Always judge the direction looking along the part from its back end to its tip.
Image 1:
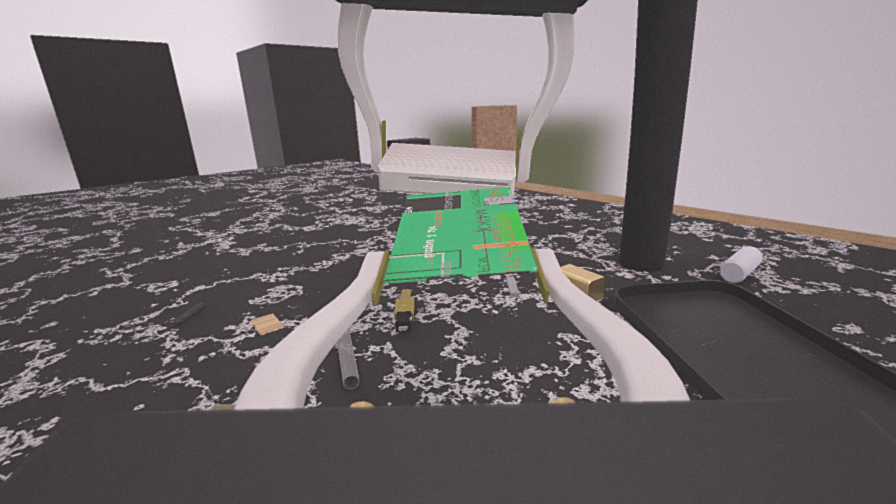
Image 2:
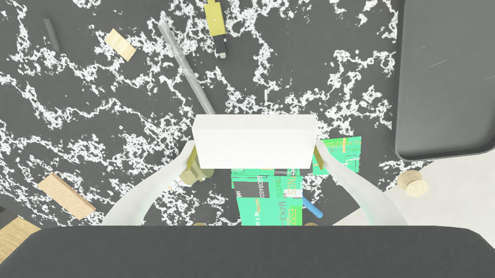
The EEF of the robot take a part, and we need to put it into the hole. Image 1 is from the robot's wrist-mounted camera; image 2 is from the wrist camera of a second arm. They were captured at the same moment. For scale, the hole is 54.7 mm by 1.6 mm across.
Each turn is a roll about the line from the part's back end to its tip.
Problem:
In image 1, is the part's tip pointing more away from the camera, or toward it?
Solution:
away
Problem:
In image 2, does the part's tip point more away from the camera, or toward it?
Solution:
toward
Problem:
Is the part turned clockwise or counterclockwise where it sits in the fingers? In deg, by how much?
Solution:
4° counterclockwise
